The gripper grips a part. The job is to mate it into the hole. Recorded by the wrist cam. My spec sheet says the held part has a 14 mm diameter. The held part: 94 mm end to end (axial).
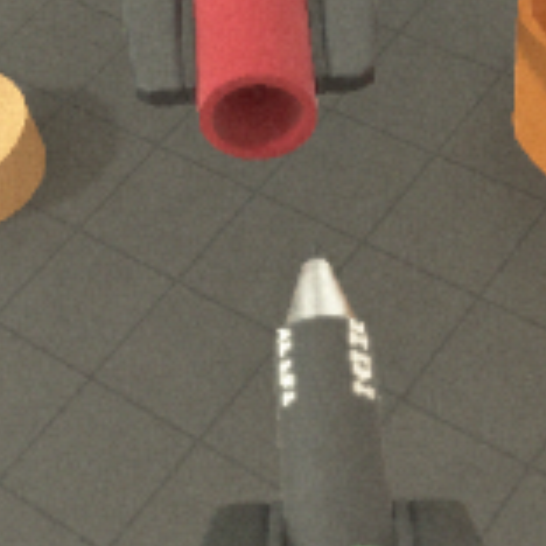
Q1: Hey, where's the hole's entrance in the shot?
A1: [258, 119]

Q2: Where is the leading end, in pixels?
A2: [313, 244]

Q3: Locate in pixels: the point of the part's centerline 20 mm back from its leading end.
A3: [324, 360]

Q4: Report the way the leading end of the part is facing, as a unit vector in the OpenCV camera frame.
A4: [-0.07, -0.89, 0.46]

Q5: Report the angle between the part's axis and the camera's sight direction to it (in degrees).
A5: 53

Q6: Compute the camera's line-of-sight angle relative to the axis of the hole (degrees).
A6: 47

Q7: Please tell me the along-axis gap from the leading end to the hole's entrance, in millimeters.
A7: 23.4

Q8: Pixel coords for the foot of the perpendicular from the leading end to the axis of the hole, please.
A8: [266, 240]

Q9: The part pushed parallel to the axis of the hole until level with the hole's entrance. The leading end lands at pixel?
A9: [302, 123]

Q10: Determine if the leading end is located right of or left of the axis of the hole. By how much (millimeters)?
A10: 6.8 mm right

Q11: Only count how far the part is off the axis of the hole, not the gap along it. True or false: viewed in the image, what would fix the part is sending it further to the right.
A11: False

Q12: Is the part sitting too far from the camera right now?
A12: Yes

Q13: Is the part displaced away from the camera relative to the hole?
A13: Yes
